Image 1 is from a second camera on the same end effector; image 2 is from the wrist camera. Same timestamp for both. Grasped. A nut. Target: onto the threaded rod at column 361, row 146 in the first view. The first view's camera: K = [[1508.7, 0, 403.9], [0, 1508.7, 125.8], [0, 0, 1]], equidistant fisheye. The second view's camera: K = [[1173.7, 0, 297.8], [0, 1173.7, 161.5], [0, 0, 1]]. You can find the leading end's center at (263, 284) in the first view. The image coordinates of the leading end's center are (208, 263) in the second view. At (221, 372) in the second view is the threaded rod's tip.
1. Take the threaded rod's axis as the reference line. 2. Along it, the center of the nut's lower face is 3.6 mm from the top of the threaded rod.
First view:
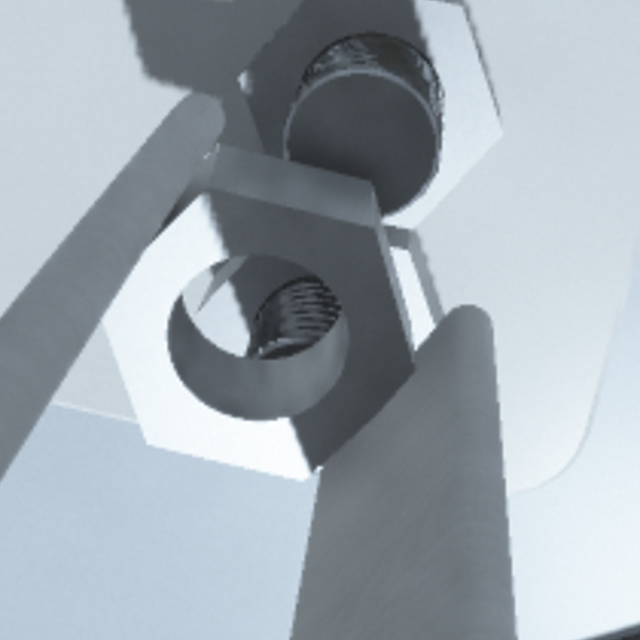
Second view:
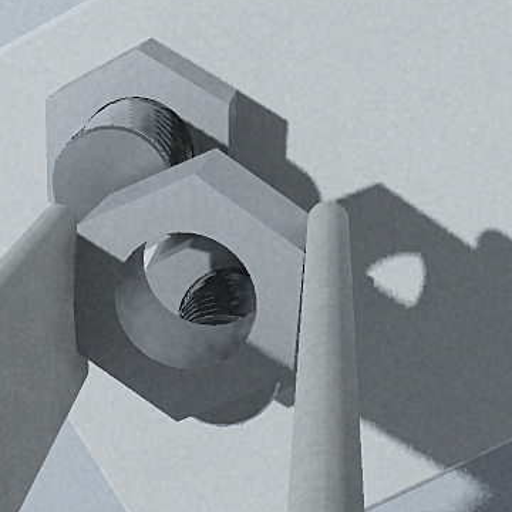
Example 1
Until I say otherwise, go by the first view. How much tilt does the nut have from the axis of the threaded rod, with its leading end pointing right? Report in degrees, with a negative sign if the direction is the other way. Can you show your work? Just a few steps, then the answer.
Leading end at (263, 284)
10 mm back along its center line: (259, 324)
If it were straight, that would be at (250, 319)
The difference has a component of 9.3 px right
At about 11.0 px/mm, that's 9.3 / 11.0 = 0.8 mm
Its tail end leans asin(0.8 / 10) = 5° that way, so its leading end points left
So: -5
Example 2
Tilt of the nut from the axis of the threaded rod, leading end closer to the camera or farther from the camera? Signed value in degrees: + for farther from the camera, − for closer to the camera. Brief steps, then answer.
If it were straight, the nut would be seen about 20° from end-on
It's seen about 22° from end-on
Its tail end leans 22 - 20 = 2° farther from the camera, so its leading end points closer to the camera
So: -2
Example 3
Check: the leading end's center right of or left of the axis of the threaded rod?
left
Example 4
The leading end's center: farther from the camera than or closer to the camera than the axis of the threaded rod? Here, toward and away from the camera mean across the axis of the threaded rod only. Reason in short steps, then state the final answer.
The first view: leading end at (263, 284), threaded rod at (361, 146)
The second view: leading end at (208, 263), threaded rod at (221, 372)
Let g be the gap along the axis, d the offset away from the first view's camera, and s the offset to the right in the first view
s ≈ -5.1 mm
In the first view it looks 15.1 mm out along the axis: 0.24 g + 0.97 d + 0.07 s = 15.1
In the second view it looks -12.6 mm out along the axis: 0.4 g - 0.75 d + 0.53 s = -12.6
Solving: g = 3.5 mm, d = 15.1 mm
So: farther
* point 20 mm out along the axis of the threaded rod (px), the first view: (348, 202)
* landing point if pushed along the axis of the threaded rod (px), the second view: (211, 254)
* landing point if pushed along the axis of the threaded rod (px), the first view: (267, 272)
